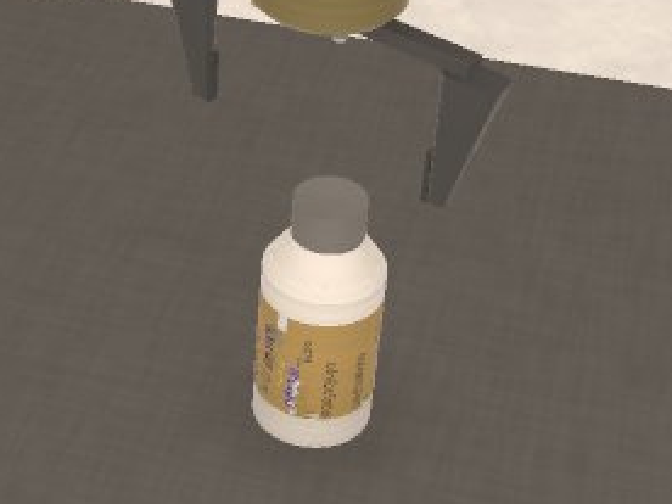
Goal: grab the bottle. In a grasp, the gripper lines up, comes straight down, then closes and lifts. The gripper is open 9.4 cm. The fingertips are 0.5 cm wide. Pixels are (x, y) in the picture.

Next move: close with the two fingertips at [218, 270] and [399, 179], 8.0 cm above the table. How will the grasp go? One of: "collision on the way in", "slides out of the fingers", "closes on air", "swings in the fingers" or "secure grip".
slides out of the fingers
